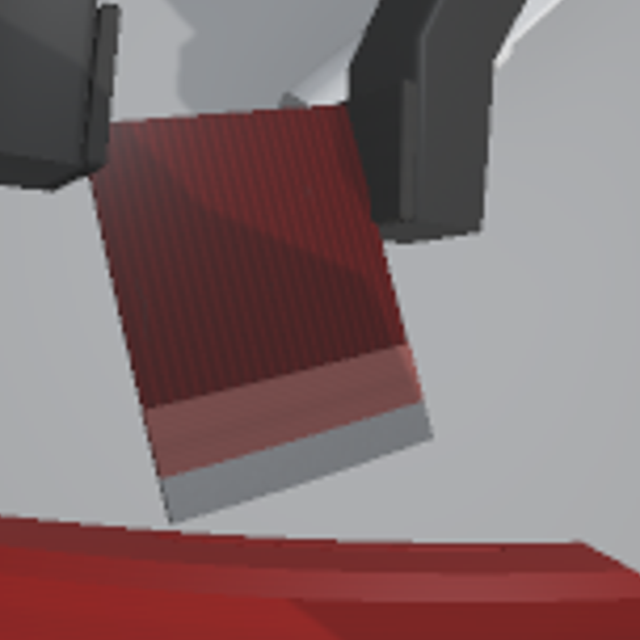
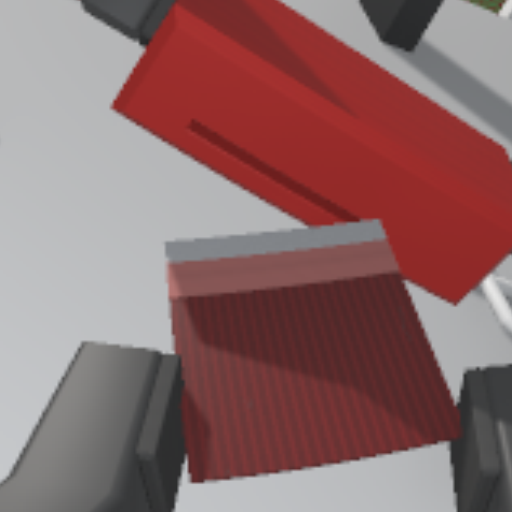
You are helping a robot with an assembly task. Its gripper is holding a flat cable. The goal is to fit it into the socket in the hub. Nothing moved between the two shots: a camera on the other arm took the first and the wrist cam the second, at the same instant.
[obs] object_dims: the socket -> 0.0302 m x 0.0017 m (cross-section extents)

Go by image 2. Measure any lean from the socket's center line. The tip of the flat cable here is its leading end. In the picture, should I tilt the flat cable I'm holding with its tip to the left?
No
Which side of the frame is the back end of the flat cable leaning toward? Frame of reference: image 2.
Right
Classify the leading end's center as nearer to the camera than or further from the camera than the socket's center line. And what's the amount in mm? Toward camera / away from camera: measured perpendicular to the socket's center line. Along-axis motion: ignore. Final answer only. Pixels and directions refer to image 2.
further, 5 mm
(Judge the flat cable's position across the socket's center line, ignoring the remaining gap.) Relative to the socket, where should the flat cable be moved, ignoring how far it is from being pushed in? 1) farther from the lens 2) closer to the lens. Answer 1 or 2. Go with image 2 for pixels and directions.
2
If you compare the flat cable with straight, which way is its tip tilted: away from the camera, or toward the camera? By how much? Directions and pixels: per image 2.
Toward the camera, 6 degrees
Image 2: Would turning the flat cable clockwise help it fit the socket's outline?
Yes.
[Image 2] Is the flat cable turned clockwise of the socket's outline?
No.
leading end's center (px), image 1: (312, 479)
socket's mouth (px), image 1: (331, 546)
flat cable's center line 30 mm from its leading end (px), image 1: (235, 167)
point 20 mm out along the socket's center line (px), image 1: (341, 319)
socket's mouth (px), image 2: (284, 182)
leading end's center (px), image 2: (273, 233)
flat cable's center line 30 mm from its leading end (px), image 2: (322, 421)
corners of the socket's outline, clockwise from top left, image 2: (193, 121), (377, 229), (370, 237), (187, 129)
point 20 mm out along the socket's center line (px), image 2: (270, 274)
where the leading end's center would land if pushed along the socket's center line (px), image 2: (277, 211)
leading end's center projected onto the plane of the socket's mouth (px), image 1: (310, 537)
